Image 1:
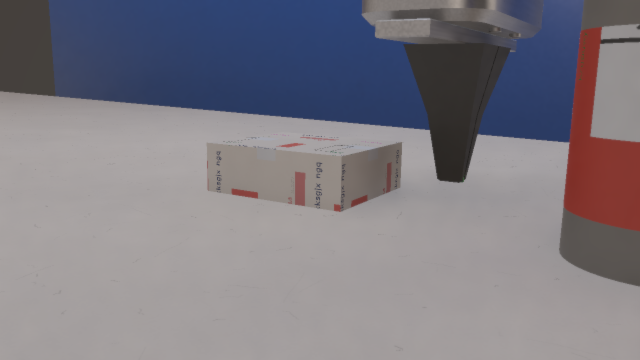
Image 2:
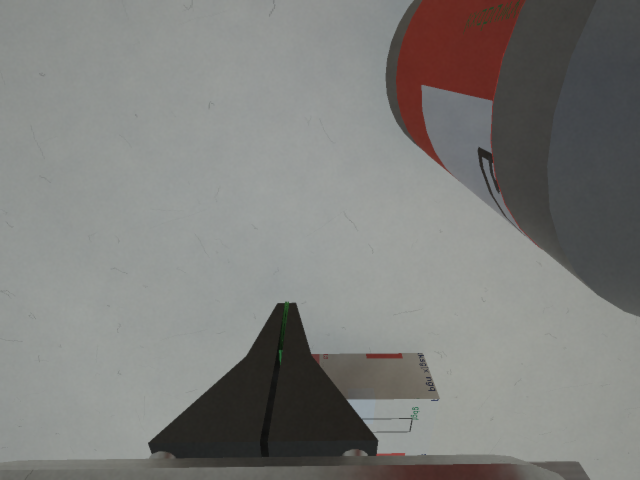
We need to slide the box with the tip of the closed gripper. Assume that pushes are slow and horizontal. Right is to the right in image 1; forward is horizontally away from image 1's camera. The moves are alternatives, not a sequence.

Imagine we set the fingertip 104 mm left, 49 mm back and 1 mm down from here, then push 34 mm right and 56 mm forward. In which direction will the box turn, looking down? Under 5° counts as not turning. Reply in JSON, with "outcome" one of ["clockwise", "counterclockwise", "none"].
{"outcome": "none"}

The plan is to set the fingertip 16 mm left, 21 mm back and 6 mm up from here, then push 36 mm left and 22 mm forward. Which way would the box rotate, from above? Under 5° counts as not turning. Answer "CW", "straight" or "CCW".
straight
